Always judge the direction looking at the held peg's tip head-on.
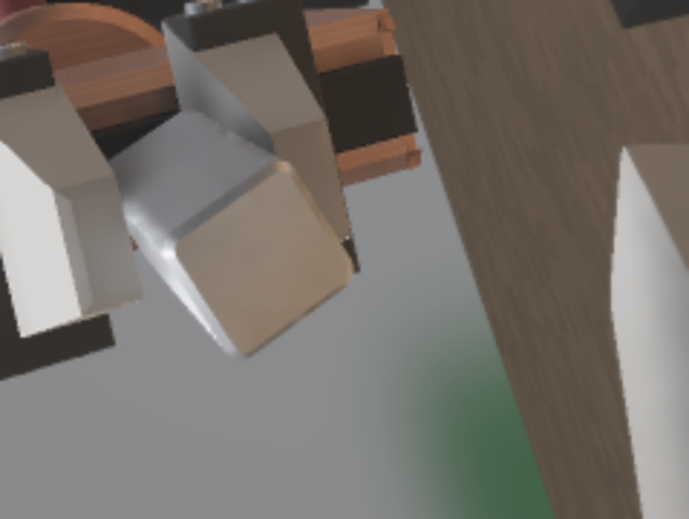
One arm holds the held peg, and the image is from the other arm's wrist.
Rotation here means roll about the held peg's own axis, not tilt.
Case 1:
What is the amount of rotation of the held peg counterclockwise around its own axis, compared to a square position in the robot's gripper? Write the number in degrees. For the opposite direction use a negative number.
20
